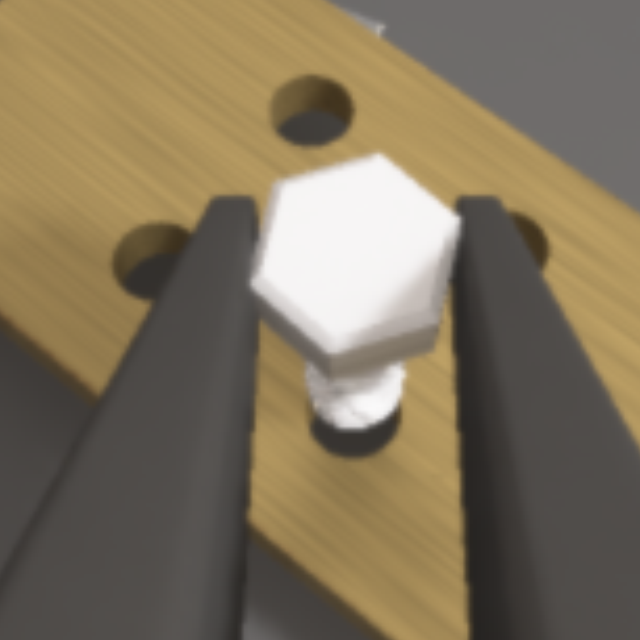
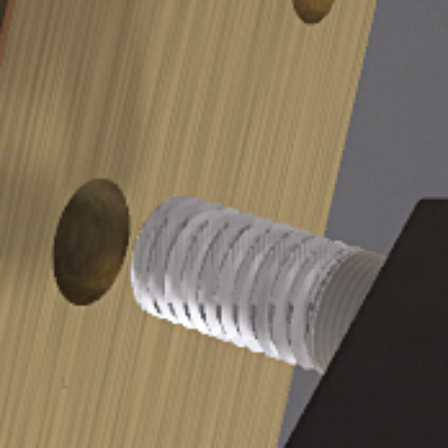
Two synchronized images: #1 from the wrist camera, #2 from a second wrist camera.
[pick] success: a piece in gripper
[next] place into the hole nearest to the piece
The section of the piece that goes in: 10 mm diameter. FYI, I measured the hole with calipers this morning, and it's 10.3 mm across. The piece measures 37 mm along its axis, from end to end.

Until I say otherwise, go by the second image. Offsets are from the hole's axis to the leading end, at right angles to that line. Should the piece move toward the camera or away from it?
toward
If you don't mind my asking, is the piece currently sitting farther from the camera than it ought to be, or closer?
farther
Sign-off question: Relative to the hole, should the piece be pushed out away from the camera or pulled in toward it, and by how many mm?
In toward the camera, 0.6 mm
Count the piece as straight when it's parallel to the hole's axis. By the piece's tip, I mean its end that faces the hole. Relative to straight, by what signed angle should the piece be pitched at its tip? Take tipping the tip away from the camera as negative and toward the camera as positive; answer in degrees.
+4.2°
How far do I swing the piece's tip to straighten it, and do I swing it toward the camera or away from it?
4.2°, toward the camera
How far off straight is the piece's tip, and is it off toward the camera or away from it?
4.2°, away from the camera
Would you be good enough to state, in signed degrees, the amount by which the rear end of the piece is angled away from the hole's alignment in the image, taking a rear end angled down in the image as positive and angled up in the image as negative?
+4.0°
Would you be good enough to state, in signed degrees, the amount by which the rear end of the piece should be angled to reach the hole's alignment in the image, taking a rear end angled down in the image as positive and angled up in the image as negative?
-4.0°
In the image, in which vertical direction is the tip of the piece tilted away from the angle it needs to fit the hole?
Up
